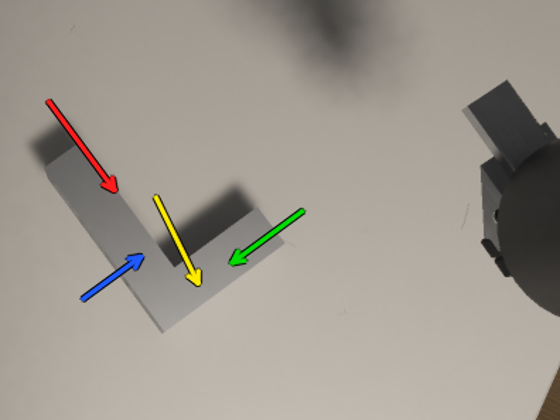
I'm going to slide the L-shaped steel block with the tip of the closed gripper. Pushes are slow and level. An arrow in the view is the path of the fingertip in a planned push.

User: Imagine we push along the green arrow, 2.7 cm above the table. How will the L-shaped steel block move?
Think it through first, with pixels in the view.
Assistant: The push goes from (302, 211) to (232, 262).
In the view, it goes mostly left.
The center of mass is at (157, 245).
The push's line passes below the center of mass.
Pushing left, below the center of mass, turns it clockwise.
Answer: It slides, and turns clockwise by about 15° (seen from above).
